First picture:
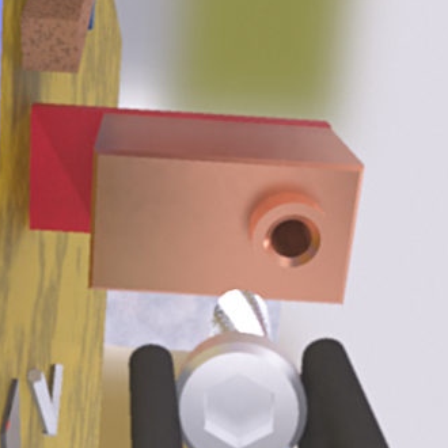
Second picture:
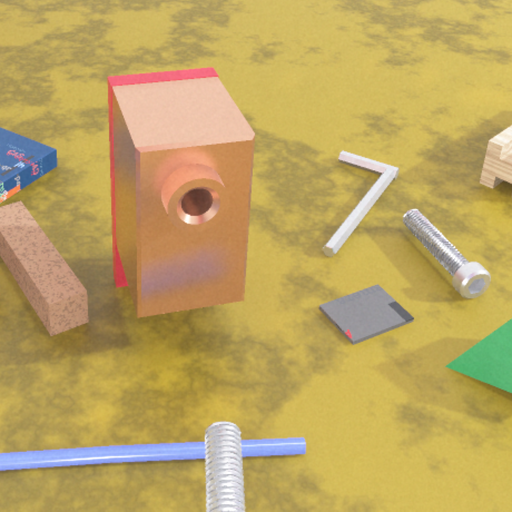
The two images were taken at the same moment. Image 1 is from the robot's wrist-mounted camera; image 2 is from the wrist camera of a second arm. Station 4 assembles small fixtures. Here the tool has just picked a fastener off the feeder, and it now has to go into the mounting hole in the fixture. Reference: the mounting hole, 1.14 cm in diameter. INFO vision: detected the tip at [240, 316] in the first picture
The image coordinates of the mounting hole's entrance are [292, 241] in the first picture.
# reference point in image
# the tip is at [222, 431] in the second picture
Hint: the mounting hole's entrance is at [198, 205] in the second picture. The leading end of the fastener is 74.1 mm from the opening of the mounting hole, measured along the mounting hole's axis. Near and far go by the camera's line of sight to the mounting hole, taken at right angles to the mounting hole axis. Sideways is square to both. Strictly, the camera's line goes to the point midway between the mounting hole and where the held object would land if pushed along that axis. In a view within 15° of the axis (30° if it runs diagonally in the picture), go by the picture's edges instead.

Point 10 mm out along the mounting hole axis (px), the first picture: [298, 255]
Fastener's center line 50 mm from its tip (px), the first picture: [238, 401]
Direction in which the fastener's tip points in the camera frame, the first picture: [0.12, -0.08, 0.99]
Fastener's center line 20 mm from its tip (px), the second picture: [225, 502]
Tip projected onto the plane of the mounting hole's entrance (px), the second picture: [163, 263]
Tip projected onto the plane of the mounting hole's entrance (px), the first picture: [213, 192]

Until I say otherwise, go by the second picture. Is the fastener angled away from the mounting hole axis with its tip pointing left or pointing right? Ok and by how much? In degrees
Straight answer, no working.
Right, 16°

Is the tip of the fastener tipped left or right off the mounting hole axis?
Right

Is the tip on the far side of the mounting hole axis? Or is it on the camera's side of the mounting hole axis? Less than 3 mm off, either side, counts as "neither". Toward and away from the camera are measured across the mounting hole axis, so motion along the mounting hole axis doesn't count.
Far side

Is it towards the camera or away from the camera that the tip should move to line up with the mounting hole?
Towards

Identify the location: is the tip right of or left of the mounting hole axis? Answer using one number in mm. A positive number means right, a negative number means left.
-18.9

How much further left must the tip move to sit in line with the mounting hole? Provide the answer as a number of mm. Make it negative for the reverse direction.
-18.9

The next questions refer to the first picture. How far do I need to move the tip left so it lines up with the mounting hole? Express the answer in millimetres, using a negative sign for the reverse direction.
-15.8

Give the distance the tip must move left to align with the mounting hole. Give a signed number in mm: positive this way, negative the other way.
-15.8

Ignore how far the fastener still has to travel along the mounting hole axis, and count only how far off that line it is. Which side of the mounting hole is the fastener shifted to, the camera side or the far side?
The camera side, 20.5 mm.

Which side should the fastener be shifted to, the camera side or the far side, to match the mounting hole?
The far side, 20.5 mm.
